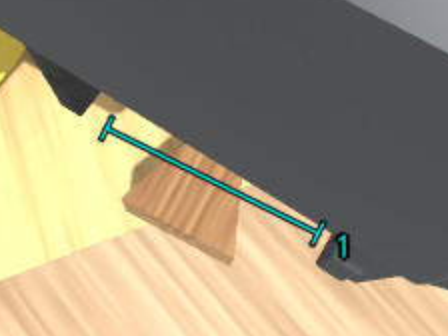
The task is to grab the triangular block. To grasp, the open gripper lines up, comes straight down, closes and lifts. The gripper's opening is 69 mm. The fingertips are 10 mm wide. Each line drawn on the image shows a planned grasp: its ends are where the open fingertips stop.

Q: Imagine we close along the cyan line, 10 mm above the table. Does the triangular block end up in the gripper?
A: Yes
